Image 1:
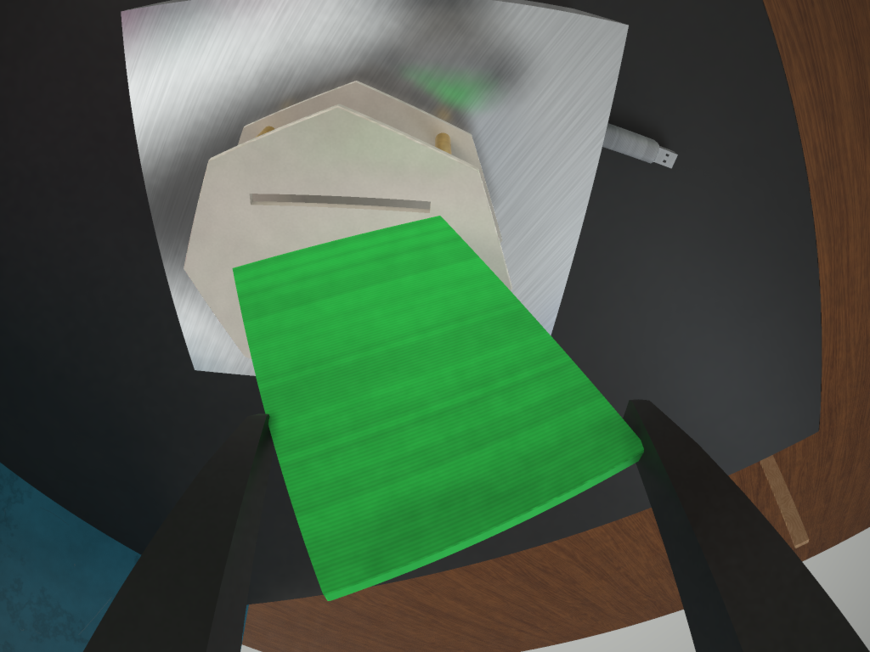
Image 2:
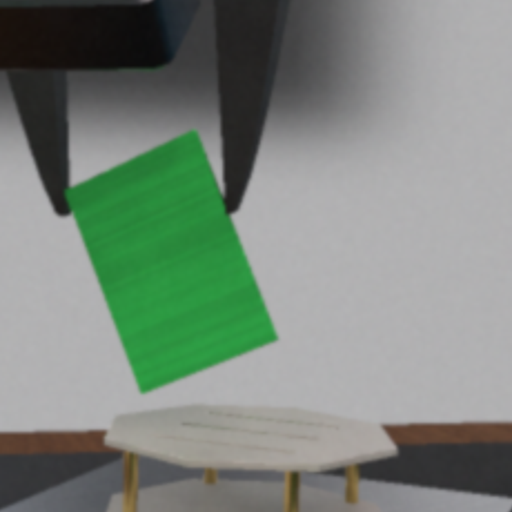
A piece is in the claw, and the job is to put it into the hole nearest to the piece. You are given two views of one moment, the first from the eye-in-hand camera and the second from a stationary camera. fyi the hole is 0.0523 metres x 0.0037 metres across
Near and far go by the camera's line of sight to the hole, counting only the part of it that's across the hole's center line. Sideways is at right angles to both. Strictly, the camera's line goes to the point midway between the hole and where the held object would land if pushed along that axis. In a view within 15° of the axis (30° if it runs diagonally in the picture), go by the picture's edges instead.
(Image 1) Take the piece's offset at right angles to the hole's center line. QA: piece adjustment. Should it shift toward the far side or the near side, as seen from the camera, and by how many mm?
Far side, 3 mm
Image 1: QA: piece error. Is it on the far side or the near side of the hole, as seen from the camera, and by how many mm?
Near side, 3 mm
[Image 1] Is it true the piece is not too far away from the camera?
Yes
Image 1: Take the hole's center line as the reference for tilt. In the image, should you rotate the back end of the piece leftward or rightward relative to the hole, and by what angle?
Leftward, 24°
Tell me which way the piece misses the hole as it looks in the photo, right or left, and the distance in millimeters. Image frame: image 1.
Right, 4 millimeters
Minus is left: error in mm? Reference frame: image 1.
4 mm
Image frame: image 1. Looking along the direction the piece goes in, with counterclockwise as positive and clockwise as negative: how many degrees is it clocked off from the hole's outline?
5°
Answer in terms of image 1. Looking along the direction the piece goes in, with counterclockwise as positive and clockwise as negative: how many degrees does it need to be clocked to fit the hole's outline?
-5°
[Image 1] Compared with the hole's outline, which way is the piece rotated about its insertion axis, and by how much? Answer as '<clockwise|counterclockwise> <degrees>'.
counterclockwise 5
